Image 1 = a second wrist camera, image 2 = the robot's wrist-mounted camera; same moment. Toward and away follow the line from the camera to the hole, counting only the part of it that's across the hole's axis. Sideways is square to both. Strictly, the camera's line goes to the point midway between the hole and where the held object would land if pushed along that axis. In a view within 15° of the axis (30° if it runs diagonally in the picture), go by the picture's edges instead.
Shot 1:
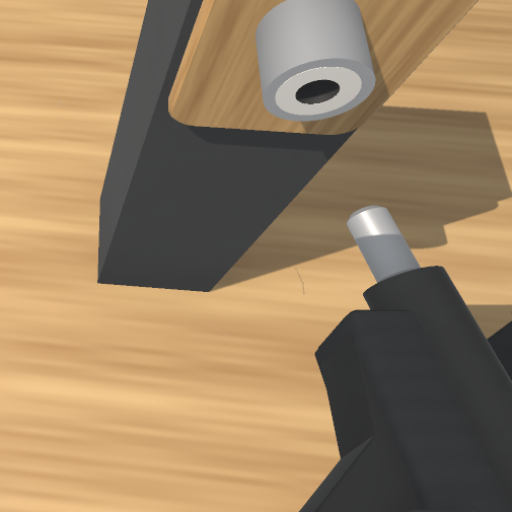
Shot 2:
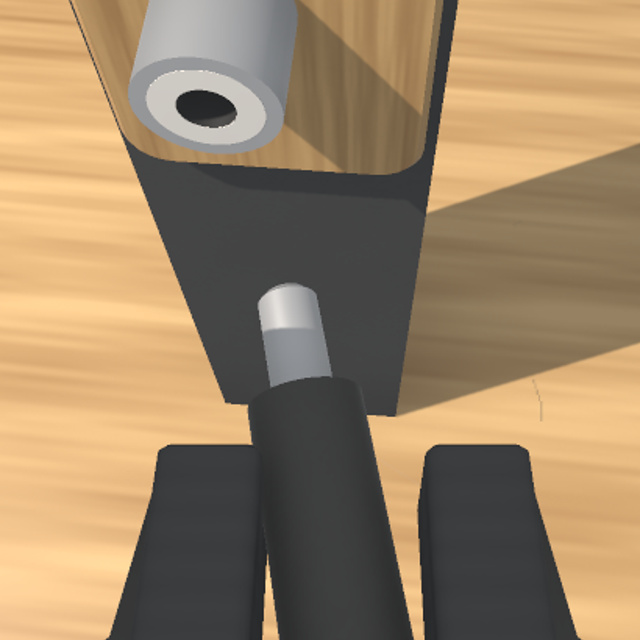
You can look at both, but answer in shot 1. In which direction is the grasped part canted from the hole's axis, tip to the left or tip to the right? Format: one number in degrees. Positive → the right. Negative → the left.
-15
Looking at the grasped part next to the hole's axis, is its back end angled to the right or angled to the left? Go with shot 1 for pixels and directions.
Right
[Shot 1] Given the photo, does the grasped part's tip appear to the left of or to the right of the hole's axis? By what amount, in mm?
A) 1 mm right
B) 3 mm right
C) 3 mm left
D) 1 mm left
B
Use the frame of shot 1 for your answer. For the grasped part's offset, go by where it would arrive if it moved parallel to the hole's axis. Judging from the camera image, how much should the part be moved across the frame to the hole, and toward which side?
3 mm toward the left
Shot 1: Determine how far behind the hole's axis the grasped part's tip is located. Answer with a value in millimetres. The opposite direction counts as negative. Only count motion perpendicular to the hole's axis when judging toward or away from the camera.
+12
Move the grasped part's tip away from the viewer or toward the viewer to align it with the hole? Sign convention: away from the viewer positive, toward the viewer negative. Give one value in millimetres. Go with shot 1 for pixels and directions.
-12
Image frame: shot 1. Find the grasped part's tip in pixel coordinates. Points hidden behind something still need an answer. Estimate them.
(364, 212)
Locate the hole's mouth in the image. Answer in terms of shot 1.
(317, 92)
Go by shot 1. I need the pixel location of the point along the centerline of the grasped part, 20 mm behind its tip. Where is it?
(438, 347)
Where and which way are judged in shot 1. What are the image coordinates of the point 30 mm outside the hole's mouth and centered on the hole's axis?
(351, 296)
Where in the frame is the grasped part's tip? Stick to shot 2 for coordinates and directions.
(286, 293)
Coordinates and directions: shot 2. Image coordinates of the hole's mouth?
(206, 109)
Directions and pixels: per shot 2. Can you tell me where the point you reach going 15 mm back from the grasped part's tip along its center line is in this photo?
(312, 445)
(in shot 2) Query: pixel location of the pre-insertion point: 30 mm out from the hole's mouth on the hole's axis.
(146, 423)
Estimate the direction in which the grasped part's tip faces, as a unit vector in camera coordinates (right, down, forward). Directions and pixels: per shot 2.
[-0.18, -0.85, 0.50]
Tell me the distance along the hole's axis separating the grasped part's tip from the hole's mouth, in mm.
14 mm
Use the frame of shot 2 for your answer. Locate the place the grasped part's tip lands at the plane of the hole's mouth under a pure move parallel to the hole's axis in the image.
(302, 167)
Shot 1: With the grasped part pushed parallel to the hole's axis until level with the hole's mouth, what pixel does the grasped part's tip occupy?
(348, 130)
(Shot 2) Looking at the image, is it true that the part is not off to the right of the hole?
No
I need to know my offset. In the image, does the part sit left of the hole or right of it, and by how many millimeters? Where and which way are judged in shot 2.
Right of it, 10 mm
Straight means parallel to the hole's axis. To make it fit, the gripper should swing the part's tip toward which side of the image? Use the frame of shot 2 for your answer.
Right
